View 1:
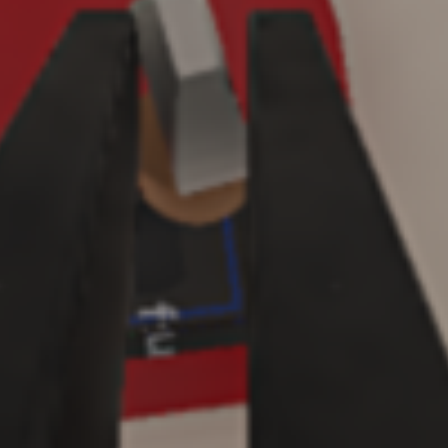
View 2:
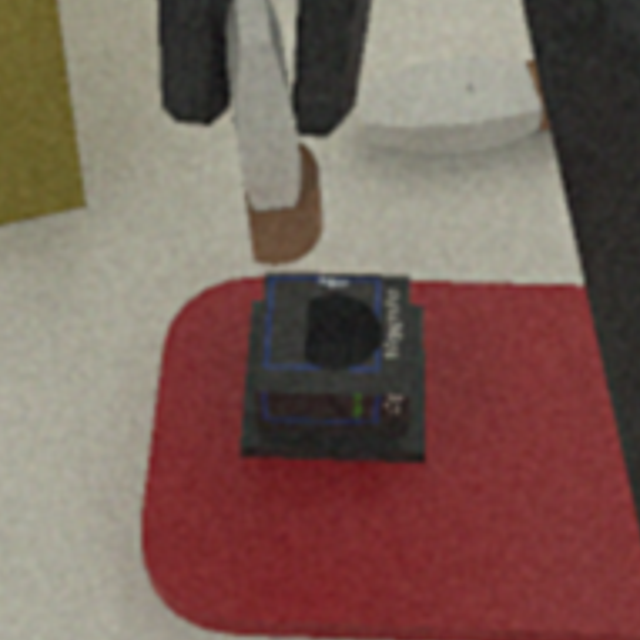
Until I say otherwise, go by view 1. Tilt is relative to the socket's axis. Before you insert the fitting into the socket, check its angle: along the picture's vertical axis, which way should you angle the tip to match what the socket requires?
Up

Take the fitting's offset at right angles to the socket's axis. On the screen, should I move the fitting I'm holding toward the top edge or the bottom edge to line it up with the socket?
bottom

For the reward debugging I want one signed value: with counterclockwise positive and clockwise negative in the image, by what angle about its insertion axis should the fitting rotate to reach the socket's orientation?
-8.9°

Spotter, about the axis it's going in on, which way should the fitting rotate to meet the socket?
Clockwise

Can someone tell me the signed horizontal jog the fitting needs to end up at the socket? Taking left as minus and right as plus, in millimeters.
-6 mm
